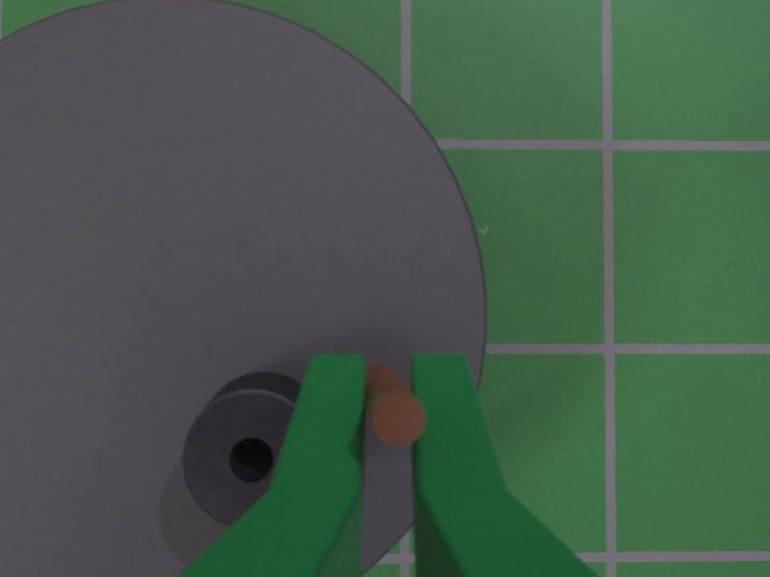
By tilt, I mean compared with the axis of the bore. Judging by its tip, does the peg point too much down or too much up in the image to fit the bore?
down
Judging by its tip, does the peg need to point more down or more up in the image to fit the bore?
up
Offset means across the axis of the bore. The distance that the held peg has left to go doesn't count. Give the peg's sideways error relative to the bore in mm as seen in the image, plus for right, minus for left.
+17.2 mm
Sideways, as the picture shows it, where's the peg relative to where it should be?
Too far right
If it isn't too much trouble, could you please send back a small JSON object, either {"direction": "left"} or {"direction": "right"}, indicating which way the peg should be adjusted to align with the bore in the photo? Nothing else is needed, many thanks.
{"direction": "left"}
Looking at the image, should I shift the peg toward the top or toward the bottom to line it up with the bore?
Shift it toward the bottom of the image.
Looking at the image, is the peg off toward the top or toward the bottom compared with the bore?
It's off toward the top of the image.
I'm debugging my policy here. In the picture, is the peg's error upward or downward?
Upward
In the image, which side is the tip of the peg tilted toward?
Left
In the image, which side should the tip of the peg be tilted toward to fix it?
Right
